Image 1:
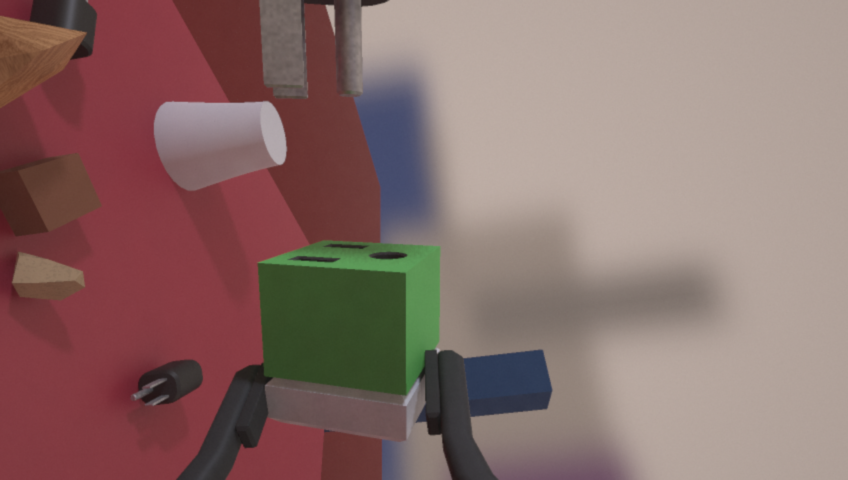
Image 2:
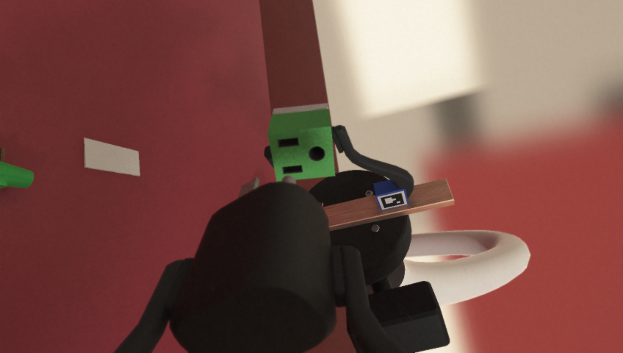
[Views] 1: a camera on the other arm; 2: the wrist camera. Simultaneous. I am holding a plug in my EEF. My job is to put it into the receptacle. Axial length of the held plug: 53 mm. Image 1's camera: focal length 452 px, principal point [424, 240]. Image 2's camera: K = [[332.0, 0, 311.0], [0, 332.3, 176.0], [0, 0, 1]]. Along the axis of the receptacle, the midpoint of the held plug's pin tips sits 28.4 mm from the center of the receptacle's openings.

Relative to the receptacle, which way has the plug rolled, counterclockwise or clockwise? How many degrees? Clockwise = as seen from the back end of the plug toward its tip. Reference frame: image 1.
27° counterclockwise

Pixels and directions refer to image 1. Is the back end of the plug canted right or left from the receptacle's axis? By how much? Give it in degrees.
0°

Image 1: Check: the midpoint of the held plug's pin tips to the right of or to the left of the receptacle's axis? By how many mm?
6.4 mm left

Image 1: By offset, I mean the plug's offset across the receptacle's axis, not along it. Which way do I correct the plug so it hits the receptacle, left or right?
right

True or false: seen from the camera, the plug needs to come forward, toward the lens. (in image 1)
True

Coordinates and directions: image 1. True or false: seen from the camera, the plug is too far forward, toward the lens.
False
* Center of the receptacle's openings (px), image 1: [357, 253]
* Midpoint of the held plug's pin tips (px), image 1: [317, 94]
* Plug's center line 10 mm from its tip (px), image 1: [315, 36]
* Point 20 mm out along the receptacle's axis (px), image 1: [355, 140]
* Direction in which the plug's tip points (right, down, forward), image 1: [0.00, 0.99, 0.17]
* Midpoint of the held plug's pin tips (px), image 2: [274, 188]
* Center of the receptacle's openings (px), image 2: [302, 155]
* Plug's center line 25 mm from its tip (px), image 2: [266, 239]
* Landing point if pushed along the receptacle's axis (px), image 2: [280, 150]
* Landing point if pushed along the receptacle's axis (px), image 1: [322, 248]
